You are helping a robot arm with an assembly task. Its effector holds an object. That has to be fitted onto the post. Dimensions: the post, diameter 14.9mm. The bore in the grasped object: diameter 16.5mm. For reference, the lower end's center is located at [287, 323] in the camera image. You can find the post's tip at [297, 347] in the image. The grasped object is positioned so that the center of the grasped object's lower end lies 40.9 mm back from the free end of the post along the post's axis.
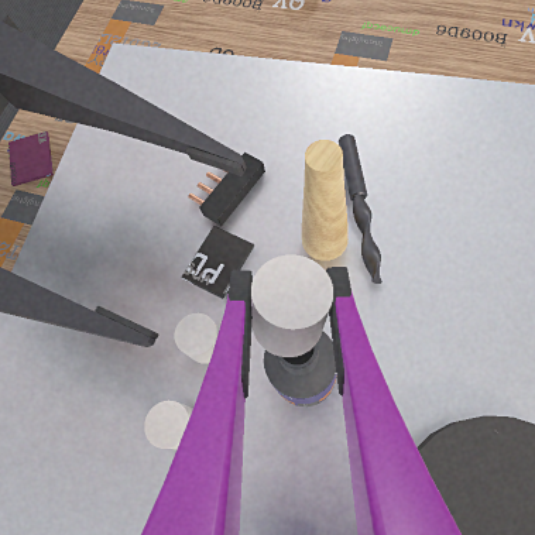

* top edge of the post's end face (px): [296, 327]
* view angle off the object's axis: 22°
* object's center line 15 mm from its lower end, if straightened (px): [282, 307]
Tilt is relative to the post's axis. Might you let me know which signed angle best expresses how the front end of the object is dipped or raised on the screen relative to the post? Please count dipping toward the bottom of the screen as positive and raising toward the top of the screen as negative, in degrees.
+7°
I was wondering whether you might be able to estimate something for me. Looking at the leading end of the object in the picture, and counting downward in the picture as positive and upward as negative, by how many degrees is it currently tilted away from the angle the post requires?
+7°
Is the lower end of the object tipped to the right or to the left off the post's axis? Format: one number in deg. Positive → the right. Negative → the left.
-8
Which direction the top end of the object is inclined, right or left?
It is inclined to the right.
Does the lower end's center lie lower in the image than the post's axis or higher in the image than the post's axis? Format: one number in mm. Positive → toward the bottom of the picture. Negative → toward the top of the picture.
2
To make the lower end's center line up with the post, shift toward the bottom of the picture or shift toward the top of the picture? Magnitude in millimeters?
2 mm up
